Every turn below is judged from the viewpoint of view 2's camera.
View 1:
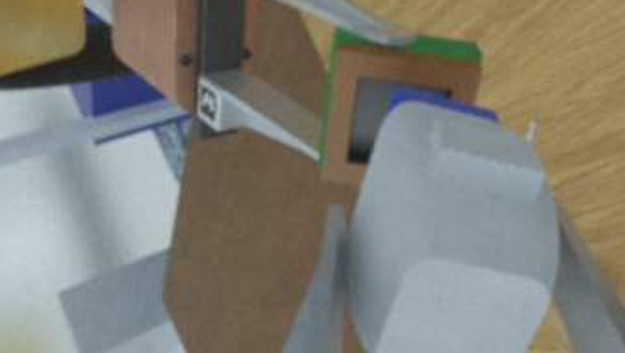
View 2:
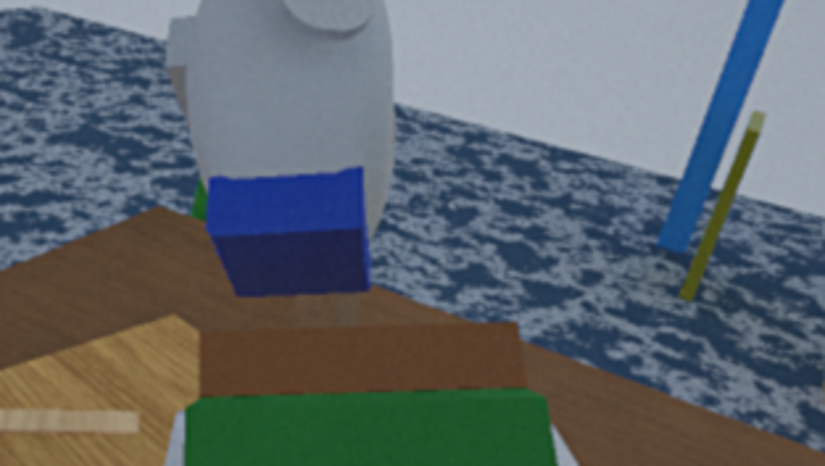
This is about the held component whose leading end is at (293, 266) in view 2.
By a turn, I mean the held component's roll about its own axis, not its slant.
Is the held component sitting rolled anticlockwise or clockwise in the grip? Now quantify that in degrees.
anticlockwise, 17.9°

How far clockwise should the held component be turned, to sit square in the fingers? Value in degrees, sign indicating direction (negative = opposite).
17.9

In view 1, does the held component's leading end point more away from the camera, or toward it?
away
